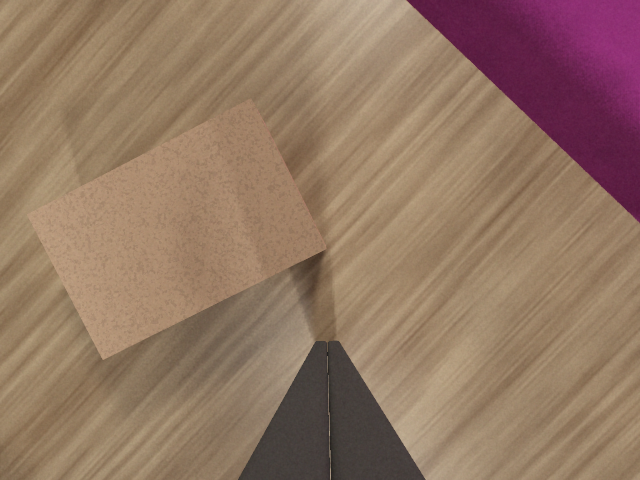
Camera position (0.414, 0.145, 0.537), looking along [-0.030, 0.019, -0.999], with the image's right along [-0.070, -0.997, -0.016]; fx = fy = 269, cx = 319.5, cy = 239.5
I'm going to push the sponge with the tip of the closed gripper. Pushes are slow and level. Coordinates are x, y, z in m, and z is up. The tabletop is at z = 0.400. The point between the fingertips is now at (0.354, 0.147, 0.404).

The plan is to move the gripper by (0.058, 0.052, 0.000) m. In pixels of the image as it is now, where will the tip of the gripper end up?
(215, 242)

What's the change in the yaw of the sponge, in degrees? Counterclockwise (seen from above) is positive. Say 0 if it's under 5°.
0
